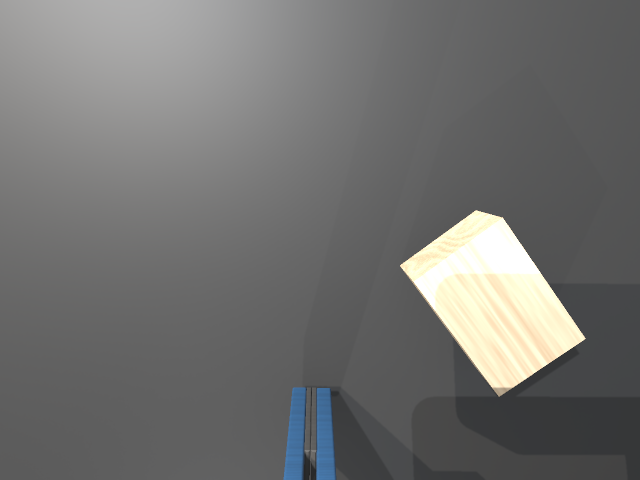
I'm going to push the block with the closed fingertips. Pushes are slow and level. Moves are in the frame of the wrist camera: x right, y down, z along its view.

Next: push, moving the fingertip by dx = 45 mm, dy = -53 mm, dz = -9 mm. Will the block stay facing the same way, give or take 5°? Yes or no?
No

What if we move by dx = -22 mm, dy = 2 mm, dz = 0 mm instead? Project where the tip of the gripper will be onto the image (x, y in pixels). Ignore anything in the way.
(237, 419)

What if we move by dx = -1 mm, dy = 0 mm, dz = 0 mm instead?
(307, 412)

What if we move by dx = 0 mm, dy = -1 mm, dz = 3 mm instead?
(311, 404)
